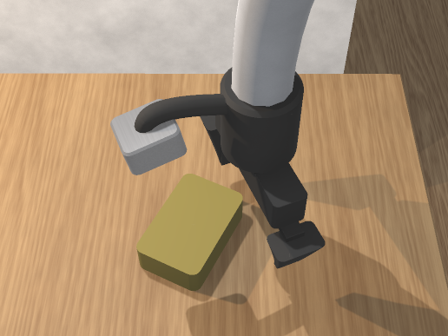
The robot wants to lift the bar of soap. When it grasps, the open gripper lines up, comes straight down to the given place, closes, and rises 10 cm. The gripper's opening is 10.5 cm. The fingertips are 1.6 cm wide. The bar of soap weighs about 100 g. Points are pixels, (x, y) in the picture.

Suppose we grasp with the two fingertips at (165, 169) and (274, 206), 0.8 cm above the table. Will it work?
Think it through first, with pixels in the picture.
Way in: clear.
The fingers overlap it by 1.8 cm from their tips.
They only catch its edge, so the first finger pushes it aside.
Answer: No.
